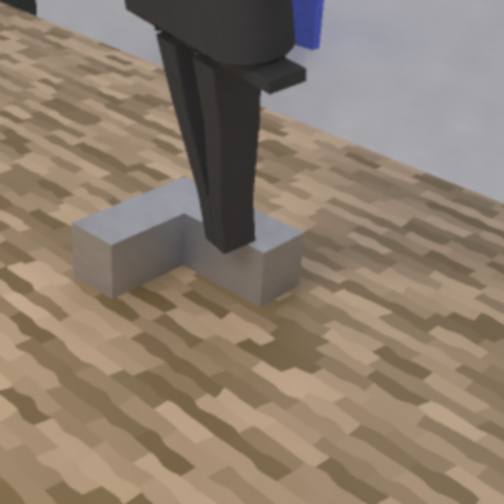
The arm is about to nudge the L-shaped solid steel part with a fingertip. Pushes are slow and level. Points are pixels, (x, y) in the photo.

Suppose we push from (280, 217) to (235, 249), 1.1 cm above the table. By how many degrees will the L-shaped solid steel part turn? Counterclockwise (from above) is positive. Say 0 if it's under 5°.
-20

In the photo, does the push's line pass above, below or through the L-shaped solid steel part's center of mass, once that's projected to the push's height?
Below it

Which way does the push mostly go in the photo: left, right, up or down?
left
